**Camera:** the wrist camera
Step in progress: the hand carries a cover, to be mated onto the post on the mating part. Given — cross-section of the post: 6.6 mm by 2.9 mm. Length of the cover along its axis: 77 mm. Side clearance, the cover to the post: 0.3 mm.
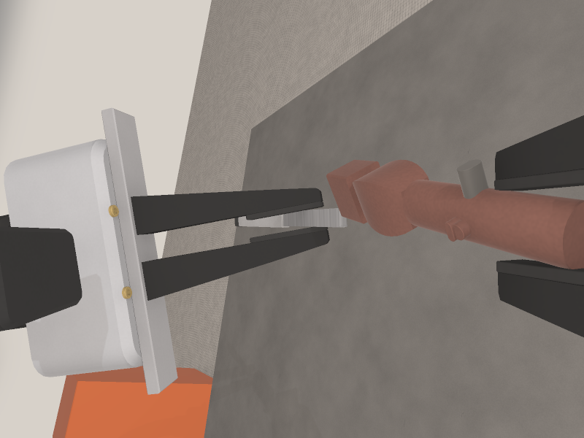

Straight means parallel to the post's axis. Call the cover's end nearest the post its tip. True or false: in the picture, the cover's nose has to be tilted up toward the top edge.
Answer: False
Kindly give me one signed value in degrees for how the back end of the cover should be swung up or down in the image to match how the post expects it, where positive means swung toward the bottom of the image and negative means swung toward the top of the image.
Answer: -10°
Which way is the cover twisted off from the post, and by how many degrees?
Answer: Counterclockwise, 27°
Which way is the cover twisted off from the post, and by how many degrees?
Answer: Counterclockwise, 27°
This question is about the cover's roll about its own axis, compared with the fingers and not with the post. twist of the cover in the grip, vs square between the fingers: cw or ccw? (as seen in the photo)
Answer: ccw
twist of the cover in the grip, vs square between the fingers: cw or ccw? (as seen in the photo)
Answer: ccw
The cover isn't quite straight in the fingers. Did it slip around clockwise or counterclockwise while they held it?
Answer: It slipped around counterclockwise, 26 degrees.
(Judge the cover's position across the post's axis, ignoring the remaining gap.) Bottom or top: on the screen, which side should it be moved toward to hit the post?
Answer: bottom
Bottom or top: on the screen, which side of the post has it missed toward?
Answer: top
